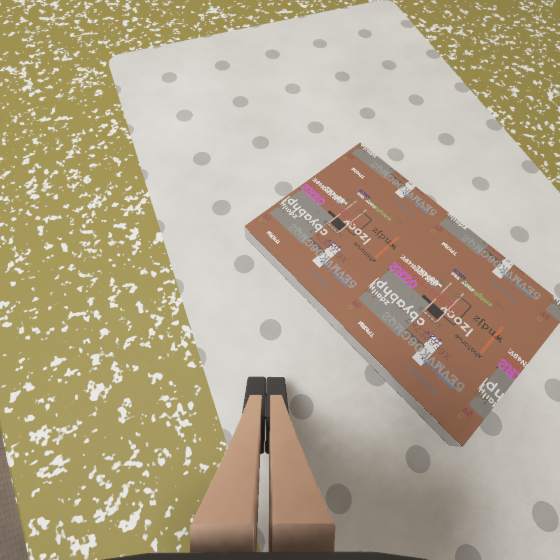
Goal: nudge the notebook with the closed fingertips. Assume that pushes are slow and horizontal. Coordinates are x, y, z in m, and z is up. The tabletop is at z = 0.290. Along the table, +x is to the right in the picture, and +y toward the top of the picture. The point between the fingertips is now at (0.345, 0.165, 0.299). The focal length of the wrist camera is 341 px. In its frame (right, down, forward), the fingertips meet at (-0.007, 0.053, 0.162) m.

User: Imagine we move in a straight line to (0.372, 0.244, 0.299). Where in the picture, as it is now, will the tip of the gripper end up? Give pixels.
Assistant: (315, 246)

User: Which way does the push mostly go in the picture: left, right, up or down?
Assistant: up

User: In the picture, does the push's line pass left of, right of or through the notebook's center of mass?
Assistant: Left of it

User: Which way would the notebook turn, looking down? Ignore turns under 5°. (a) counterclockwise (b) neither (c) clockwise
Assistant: c

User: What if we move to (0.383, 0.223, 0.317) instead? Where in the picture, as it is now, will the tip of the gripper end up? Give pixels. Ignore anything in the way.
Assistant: (343, 267)

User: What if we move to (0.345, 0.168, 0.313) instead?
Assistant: (266, 382)
